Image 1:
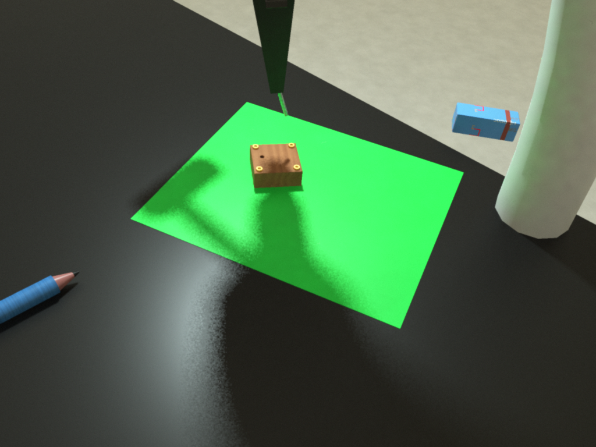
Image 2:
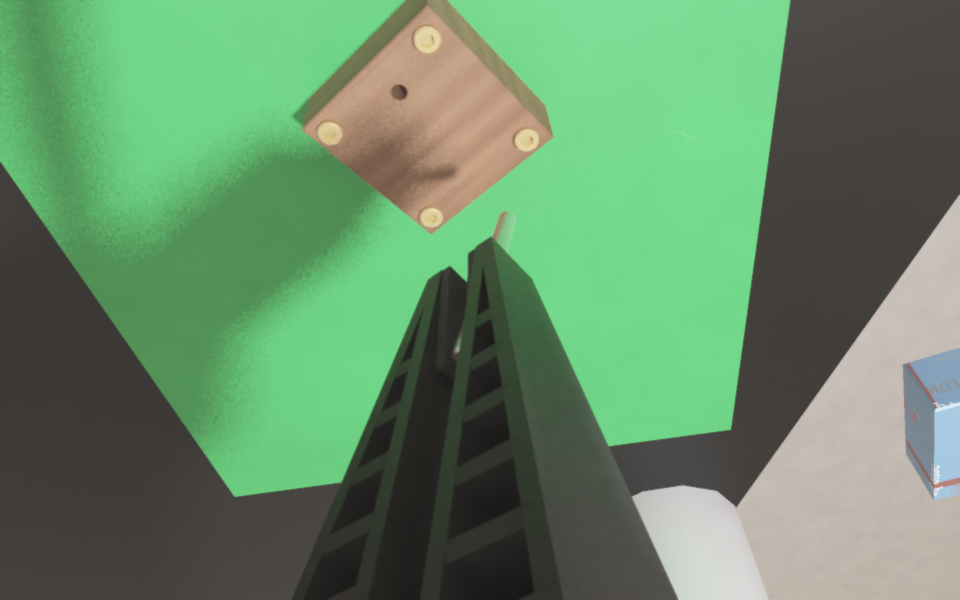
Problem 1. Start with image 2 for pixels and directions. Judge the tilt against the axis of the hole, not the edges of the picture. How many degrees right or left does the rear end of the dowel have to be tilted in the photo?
12° right.
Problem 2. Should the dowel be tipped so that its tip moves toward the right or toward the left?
Its tip should move toward the left.
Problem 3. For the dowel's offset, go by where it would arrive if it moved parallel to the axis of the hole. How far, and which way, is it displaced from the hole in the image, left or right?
25 mm right
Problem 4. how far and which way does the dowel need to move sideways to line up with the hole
25 mm left
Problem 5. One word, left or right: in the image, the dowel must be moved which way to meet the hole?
left
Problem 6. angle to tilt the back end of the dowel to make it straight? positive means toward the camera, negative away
-13°
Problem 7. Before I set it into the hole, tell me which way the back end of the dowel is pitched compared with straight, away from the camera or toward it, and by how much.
Toward the camera by 13°
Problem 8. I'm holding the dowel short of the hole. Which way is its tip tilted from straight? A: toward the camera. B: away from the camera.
B
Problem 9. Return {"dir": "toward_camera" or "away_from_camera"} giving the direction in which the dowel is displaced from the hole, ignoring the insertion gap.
{"dir": "away_from_camera"}
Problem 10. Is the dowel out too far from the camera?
Yes
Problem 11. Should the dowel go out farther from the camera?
No
